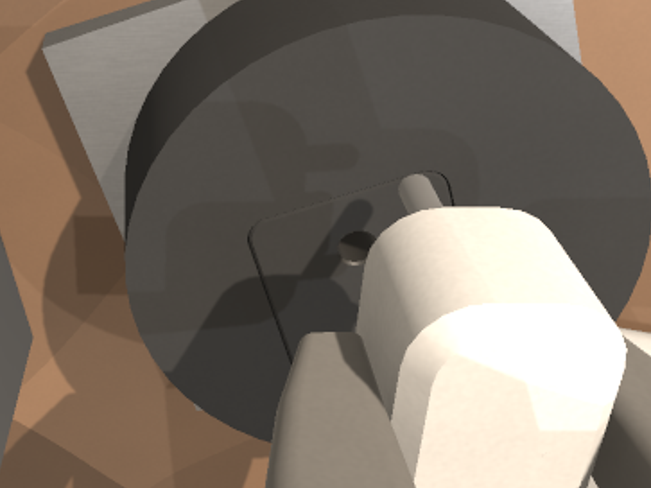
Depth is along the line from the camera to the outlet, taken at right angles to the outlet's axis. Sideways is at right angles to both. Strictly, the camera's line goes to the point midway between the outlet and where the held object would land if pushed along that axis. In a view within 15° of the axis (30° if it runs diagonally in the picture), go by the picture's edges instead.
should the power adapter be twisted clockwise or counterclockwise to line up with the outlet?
counterclockwise
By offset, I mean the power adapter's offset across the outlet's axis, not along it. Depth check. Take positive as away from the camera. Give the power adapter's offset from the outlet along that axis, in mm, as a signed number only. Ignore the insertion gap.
-13.8
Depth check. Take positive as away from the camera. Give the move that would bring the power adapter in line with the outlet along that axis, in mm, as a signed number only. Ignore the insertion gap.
+13.8
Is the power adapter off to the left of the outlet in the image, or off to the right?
It's off to the right.
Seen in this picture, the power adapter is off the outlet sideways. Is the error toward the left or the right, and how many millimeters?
Toward the right, 7.6 mm
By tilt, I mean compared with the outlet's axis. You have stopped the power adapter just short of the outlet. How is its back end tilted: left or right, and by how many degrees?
Left, 2°
